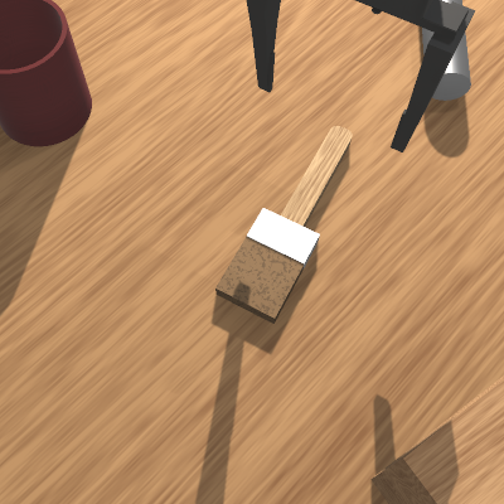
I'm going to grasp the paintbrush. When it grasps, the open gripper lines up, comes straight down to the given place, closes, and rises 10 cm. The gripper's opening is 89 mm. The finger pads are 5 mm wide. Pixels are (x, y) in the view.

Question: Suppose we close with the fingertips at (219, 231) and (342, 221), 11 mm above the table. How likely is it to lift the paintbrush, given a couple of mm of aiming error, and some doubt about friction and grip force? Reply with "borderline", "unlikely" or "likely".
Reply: borderline
